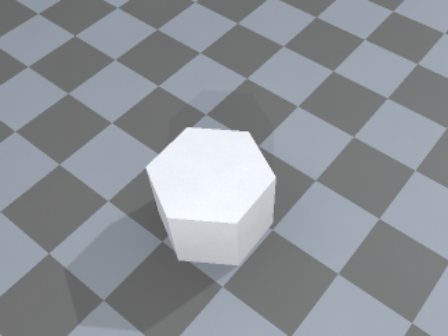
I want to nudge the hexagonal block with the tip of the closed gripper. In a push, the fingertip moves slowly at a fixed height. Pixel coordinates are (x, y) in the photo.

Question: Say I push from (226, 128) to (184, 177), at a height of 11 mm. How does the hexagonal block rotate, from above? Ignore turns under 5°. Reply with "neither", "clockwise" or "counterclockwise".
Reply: counterclockwise
